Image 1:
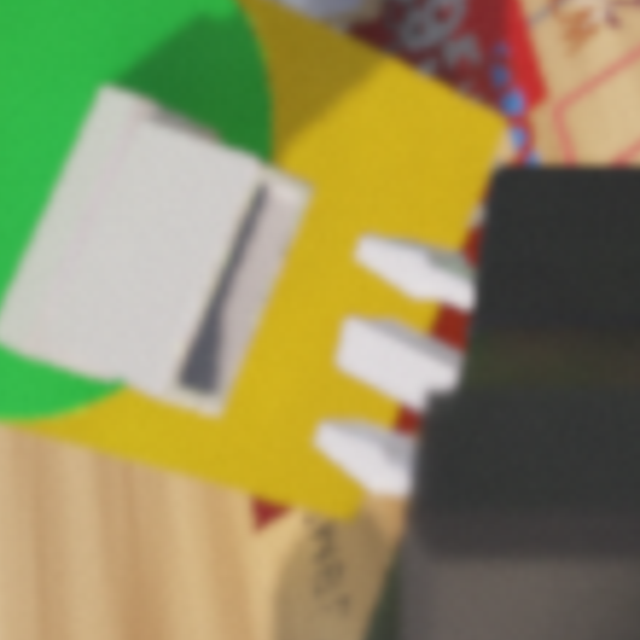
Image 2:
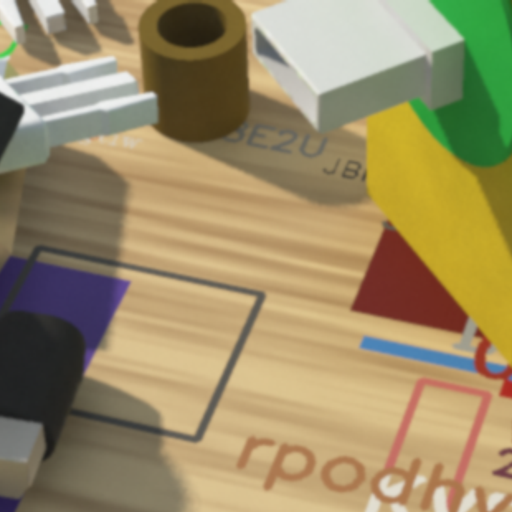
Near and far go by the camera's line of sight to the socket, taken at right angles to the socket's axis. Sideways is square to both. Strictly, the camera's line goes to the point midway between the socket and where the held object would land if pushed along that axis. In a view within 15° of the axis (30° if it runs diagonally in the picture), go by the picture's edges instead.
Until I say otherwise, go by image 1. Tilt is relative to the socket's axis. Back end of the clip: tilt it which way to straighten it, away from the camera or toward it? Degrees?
Away from the camera, 7°
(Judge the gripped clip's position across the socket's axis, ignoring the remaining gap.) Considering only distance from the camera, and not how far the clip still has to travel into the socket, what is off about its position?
It is too close to the camera
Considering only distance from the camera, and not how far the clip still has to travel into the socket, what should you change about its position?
Move it farther from the camera
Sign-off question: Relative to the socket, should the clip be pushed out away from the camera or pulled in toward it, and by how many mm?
Out away from the camera, 8.6 mm
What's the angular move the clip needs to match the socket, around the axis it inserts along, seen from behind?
14 degrees clockwise
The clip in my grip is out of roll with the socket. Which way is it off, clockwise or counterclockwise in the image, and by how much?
Counterclockwise, by 14°.
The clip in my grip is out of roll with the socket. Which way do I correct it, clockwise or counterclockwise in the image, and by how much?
Clockwise, by 14°.
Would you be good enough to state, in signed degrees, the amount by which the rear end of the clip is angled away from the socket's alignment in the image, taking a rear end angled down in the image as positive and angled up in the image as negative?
+2°
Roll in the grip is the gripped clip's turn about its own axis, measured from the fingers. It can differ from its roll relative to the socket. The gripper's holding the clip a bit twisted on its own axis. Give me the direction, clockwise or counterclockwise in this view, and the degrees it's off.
Clockwise, 15°
